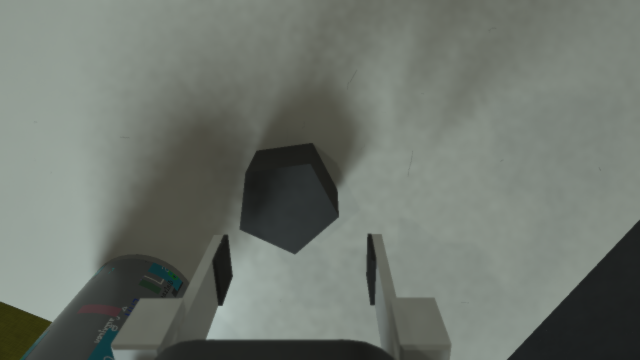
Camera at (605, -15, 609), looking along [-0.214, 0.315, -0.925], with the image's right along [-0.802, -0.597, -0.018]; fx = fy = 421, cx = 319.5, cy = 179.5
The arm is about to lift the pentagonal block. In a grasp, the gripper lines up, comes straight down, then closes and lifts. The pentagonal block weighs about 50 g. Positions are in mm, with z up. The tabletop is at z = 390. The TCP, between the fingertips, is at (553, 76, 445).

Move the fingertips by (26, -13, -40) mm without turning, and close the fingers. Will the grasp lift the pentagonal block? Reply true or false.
true
